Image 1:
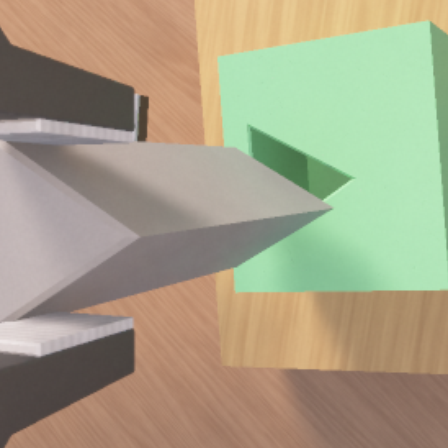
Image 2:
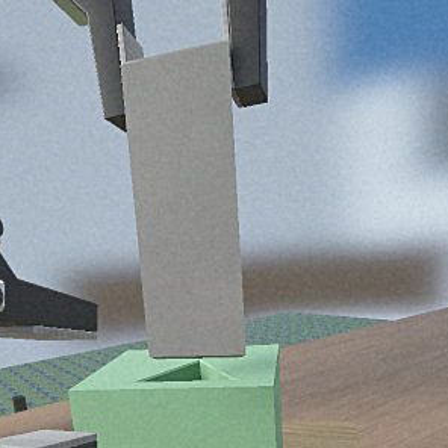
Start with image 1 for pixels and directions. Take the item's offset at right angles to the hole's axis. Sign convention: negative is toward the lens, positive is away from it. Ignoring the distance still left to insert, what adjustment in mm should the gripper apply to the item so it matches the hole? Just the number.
-2
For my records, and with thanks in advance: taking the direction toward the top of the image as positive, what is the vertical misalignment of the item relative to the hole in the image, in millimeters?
-7 mm
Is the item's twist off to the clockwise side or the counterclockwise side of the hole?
clockwise
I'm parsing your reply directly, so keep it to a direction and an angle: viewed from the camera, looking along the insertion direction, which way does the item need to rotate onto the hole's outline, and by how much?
counterclockwise 4.0°
